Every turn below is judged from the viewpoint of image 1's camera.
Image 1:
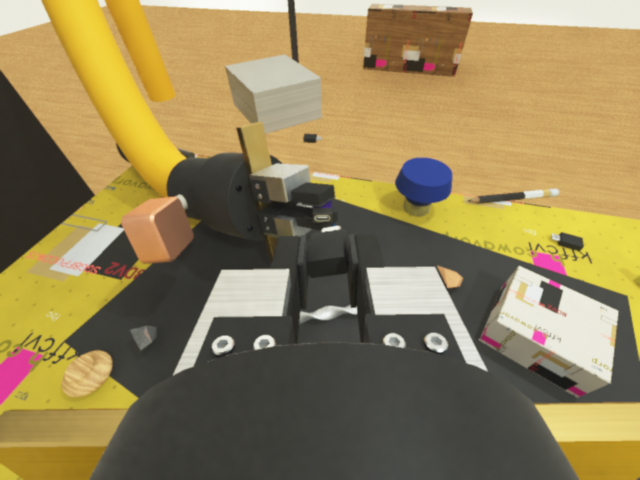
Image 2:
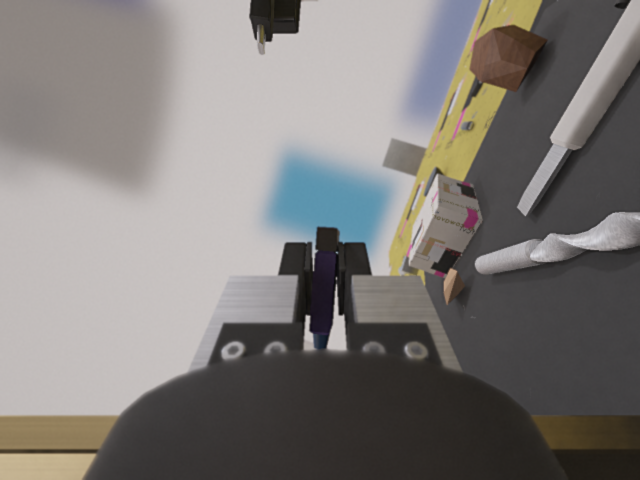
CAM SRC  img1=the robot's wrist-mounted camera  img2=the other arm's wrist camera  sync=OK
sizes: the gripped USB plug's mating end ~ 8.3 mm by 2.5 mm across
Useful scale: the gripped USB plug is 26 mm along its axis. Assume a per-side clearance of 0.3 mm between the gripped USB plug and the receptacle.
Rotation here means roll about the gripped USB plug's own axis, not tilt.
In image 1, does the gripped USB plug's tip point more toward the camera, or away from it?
Away

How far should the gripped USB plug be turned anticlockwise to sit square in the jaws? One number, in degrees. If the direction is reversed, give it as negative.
-12

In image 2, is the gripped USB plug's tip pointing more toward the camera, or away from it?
Toward
